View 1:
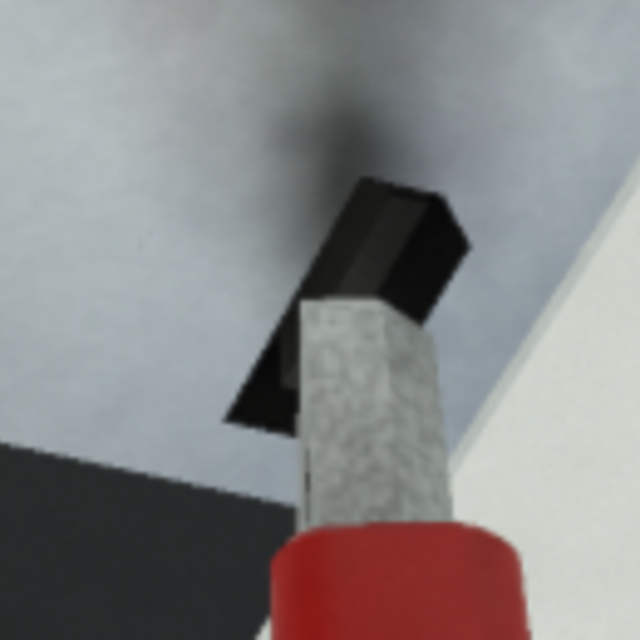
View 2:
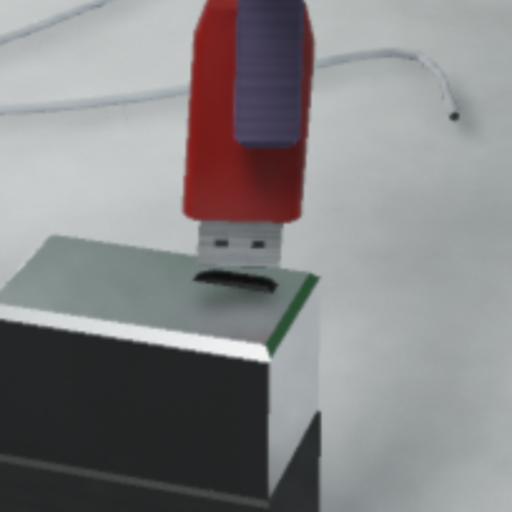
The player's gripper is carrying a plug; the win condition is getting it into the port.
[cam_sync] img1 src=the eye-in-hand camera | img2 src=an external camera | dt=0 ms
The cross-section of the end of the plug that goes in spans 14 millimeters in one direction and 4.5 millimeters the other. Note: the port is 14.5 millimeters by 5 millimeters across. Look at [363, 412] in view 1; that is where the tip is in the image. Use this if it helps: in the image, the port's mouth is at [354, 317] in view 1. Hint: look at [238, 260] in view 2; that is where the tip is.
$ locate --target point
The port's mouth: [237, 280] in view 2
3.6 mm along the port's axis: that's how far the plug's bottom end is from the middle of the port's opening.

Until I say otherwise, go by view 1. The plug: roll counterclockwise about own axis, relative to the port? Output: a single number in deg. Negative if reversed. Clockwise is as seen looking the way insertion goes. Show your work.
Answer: Across its tip, its midline runs from [298, 414] to [428, 411]
Matched to the port, that would run from [302, 401] to [424, 424]
So it's rolled about 20° counterclockwise
Final answer: 20
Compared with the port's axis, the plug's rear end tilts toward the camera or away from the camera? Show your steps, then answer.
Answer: If it were straight, the plug would be seen about 56° from end-on
It's seen about 60° from end-on
Its rear end leans 60 - 56 = 4° away from the camera, so its tip points toward the camera
Final answer: Away
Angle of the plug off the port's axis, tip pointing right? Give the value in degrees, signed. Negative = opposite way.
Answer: 0
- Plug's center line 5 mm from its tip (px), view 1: [376, 557]
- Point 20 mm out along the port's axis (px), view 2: [238, 172]
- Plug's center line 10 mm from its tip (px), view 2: [242, 206]
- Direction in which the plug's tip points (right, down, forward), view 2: [-0.09, 0.97, 0.22]
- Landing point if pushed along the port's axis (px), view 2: [237, 279]
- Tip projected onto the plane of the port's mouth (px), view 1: [355, 320]
